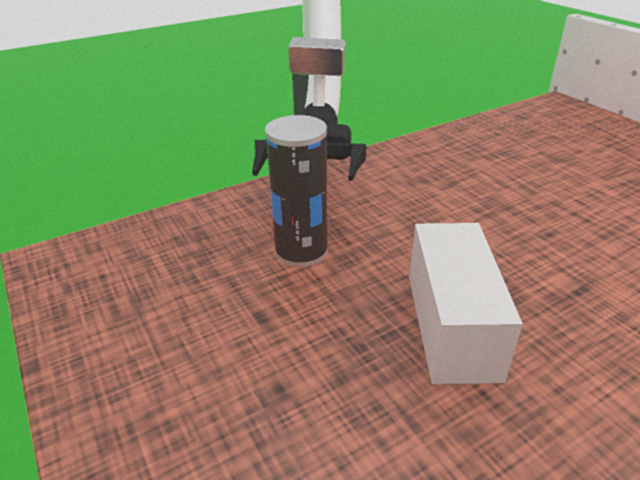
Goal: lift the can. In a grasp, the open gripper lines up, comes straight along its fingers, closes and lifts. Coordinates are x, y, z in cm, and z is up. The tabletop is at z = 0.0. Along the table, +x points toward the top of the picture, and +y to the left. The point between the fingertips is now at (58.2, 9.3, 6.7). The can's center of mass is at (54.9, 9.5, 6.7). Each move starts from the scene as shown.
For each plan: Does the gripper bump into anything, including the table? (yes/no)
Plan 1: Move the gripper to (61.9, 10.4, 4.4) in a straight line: no
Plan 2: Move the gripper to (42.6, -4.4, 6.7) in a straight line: yes
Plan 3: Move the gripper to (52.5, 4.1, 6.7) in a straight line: yes
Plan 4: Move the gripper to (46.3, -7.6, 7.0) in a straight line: yes
